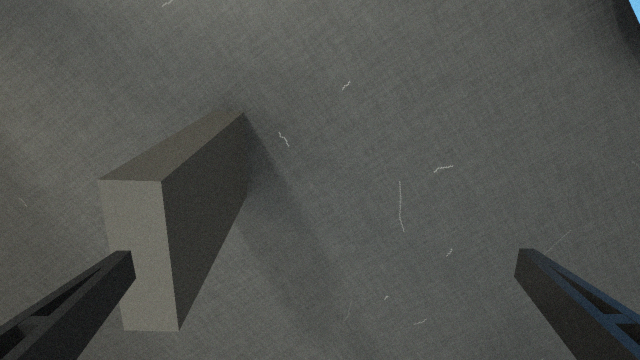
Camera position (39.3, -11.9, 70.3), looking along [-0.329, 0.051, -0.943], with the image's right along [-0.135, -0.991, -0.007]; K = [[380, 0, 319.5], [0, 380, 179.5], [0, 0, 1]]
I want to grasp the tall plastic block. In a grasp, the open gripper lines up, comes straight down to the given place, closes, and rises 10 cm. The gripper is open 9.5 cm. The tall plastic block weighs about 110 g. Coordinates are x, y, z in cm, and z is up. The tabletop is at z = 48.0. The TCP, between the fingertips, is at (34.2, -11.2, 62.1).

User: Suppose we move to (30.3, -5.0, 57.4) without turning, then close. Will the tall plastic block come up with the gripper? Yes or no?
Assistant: No

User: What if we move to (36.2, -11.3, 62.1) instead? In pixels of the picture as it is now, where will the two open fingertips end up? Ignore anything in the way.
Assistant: (112, 190) and (524, 187)
